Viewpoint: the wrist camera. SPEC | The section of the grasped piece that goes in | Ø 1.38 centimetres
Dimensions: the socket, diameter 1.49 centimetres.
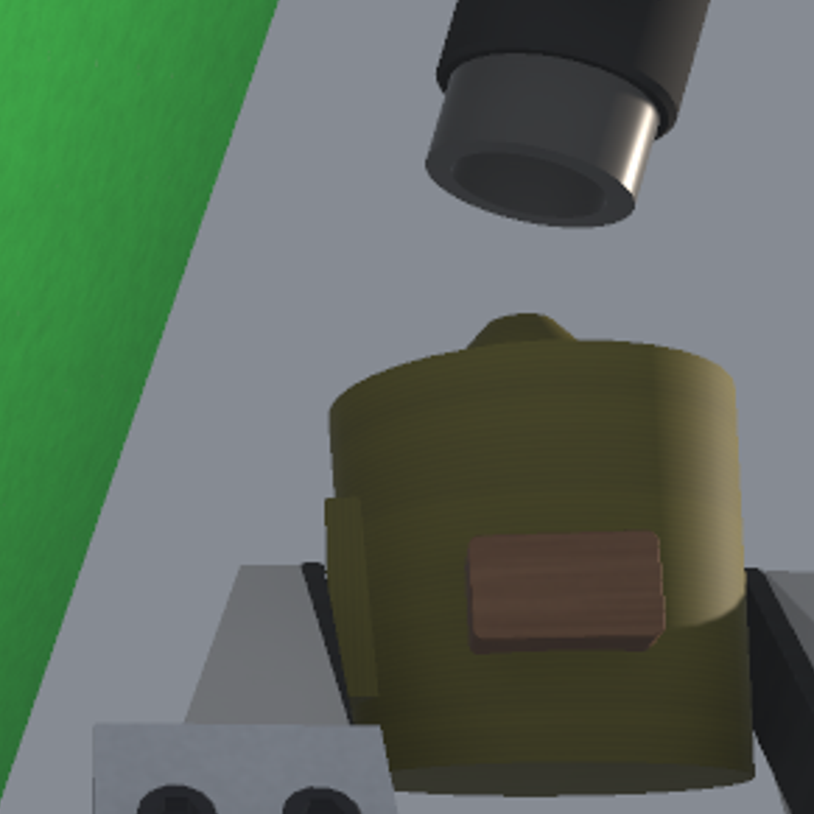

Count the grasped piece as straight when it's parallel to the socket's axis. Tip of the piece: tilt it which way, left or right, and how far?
18° to the right
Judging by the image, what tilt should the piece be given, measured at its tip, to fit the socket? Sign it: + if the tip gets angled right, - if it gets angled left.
18°
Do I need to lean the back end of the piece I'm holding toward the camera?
No.
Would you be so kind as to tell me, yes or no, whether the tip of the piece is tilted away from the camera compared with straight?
Yes
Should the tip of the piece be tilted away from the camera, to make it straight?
No
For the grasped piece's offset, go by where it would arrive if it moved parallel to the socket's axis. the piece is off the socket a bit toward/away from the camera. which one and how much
toward, 12.6 mm
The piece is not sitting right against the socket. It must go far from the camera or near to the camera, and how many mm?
Far from the camera, by 12.6 mm.
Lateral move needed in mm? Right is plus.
-2.7 mm
